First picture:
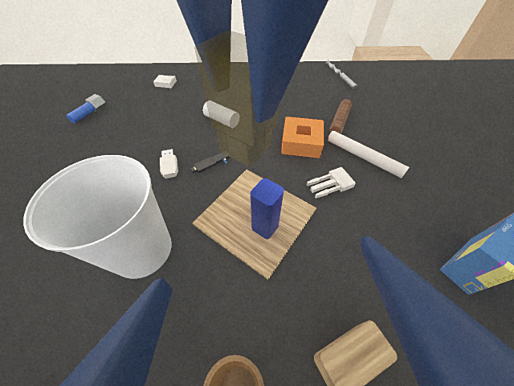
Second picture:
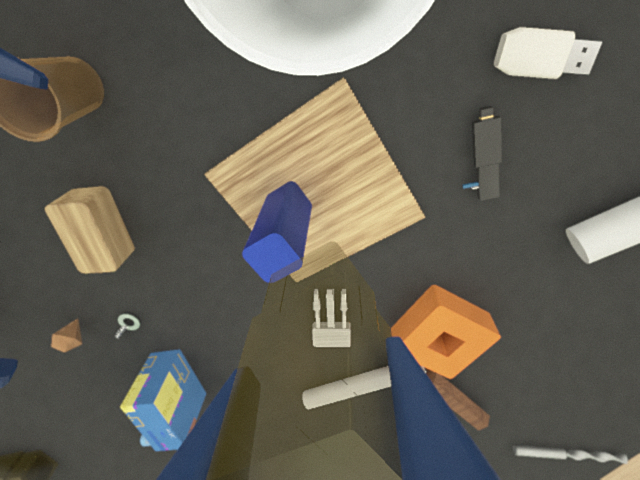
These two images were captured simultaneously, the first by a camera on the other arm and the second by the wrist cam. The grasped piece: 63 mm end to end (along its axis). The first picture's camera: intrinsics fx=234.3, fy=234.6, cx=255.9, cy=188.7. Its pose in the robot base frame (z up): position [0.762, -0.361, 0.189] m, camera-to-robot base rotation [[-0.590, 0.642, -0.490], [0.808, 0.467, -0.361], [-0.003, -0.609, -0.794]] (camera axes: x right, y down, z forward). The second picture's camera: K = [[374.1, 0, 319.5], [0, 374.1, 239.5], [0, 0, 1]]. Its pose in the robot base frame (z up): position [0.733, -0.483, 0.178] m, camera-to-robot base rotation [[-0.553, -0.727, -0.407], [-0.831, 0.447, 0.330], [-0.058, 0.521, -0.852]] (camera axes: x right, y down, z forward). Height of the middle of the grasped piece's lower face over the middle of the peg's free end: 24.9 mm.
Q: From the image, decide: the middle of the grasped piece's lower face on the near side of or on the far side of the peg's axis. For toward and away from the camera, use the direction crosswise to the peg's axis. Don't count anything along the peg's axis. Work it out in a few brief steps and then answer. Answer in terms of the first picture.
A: The first picture: leading end at [246, 148], peg at [267, 191]
The second picture: leading end at [322, 285], peg at [272, 259]
Let g be the gap along the axis, d the offset away from the first picture's camera, and s the offset to the right in the first picture
s ≈ -14.4 mm
In the first picture it looks 28.1 mm out along the axis: 0.6 g + 0.8 d + 0.06 s = 28.1
In the second picture it looks 18.3 mm across the axis (right is positive): 1.0 d - 0.05 s = 18.3
Solving: g = 24.8 mm, d = 17.6 mm
Final answer: far side
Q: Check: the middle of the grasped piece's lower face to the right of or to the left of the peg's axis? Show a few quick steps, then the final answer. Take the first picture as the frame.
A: Leading end at [246, 148], peg at [267, 191]
Gap along the axis ≈ 24.9 mm
Pushed straight on, it lands at [247, 172]
Its miss has a component of 19.6 px left
Scale that way ≈ 1.37 px/mm
Offset = 19.6 / 1.37 = 14.3 mm
Final answer: left
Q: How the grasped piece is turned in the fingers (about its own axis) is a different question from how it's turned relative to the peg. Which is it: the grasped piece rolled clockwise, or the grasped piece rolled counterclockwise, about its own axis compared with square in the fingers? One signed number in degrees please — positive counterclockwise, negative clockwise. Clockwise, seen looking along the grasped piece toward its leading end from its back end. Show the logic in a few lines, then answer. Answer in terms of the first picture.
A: Across its leading end, its midline runs from [231, 141] to [261, 155]
Square in the fingers, that would run from [235, 138] to [258, 158]
So it's rolled about 15° counterclockwise
Final answer: +15
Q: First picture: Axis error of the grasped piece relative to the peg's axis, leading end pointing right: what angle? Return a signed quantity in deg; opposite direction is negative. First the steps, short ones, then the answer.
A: Leading end at [246, 148]
50 mm back along its center line: [239, 73]
If it were straight, that would be at [242, 73]
The difference has a component of 2.9 px left
At about 1.99 px/mm, that's 2.9 / 1.99 = 1.5 mm
Its back end leans asin(1.5 / 50) = 2° that way, so its leading end points right
Final answer: +2
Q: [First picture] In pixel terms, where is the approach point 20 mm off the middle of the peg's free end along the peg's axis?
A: [268, 172]
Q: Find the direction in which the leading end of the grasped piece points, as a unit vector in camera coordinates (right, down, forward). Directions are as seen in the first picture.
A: [0.03, 0.62, 0.79]
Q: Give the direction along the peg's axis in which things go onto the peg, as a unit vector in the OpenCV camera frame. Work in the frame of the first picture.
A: [0.00, 0.61, 0.79]
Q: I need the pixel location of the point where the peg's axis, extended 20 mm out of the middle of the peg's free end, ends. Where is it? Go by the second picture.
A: [263, 290]
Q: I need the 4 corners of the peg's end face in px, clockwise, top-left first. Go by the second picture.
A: [238, 252], [277, 230], [306, 265], [268, 285]
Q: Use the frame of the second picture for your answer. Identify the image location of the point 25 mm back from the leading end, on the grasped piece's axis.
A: [319, 340]
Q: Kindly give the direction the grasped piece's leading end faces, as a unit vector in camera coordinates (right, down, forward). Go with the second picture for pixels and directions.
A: [0.04, -0.50, 0.86]
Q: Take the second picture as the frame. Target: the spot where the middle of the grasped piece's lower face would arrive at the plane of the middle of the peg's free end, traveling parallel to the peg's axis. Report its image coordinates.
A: [326, 245]
